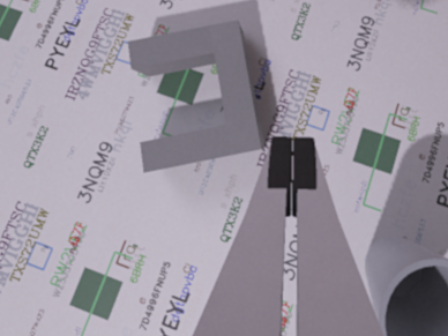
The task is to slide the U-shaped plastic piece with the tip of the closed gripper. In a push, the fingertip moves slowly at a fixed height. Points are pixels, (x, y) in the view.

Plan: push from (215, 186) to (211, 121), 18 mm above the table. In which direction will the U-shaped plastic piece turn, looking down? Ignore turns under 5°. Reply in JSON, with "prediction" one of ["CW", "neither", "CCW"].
{"prediction": "neither"}
